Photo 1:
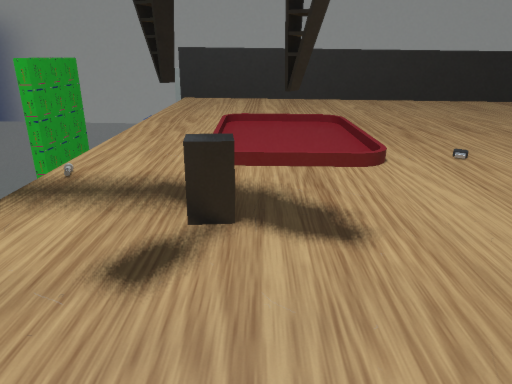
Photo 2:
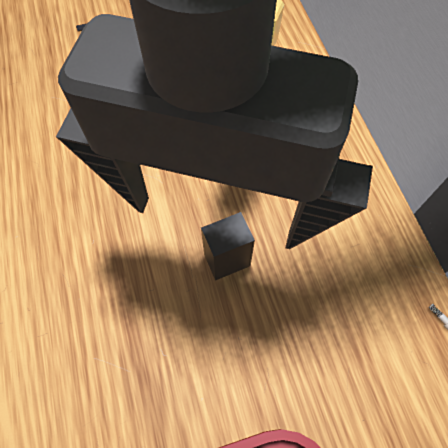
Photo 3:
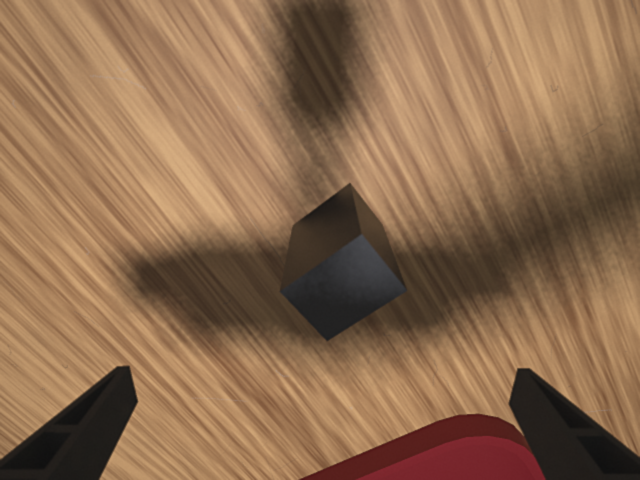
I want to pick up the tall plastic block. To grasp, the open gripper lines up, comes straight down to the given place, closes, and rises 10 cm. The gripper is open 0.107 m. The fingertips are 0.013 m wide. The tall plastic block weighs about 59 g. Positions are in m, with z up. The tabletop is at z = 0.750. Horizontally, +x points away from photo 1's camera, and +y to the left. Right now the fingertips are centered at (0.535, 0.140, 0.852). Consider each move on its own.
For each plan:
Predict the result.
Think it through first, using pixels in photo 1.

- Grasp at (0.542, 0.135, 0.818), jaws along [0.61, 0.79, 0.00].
Open fingertips: (184, 122) and (290, 140)
Their height above the table: 0.068 m
Way in: clear.
Between the pads: nothing. They close 0.003 m short of it.
Answer: The fingers miss it, and close on air.

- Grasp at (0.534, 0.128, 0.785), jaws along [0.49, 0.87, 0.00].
Open fingertips: (185, 165) and (303, 187)
Their height above the table: 0.035 m
Way in: clear.
The fingers overlap it by 0.030 m from their tips.
They meet a corner or a slope.
That's too steep for friction to hold.
Answer: It slips out as the fingers close.

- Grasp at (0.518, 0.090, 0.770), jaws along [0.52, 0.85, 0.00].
Open fingertips: (231, 188) and (359, 217)
Their height above the table: 0.020 m
Way in: a finger hits the tall plastic block at (223, 135).
Answer: A finger hits the tall plastic block on the way in.

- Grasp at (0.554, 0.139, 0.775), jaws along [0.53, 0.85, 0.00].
Open fingertips: (180, 168) and (284, 191)
Their height above the table: 0.025 m
Way in: clear.
The fingers overlap it by 0.040 m from their tips.
They meet a corner or a slope.
That's too steep for friction to hold.
Answer: It slips out as the fingers close.

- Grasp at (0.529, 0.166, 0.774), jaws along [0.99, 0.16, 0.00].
Open fingertips: (191, 169) and (191, 217)
Their height above the table: 0.024 m
Way in: clear.
The fingers overlap it by 0.041 m from their tips.
Width at the pads: 0.027 m
Once gripped, the pads press on it head-on.
Weight: about 59 g
Center of mass: (210, 178), 0.016 m horizontally from the middle of where it's gripped
The pads can hold that.
Answer: It's held firmly, and lifts cleanly.
